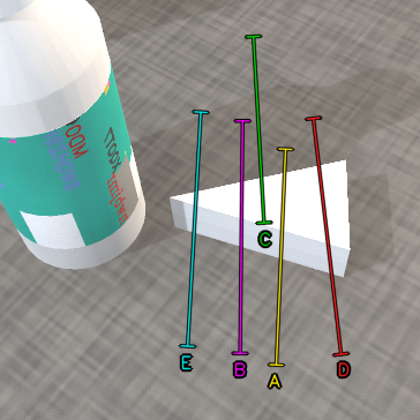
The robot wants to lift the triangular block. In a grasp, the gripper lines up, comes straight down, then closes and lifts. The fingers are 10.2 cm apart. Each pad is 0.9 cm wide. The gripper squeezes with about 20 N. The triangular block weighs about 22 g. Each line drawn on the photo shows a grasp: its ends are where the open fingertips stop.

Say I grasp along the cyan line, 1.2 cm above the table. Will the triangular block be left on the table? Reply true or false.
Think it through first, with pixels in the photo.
Open fingertips: [187, 346] and [200, 112]
Way in: clear.
The fingers overlap it by 0.8 cm from their tips.
Width at the pads: 0.7 cm
Once gripped, the pads press on it about 15° from head-on.
Weight: about 22 g
Center of mass: [286, 216], 3.4 cm horizontally from the middle of where it's gripped
The pads can hold that.
Answer: false
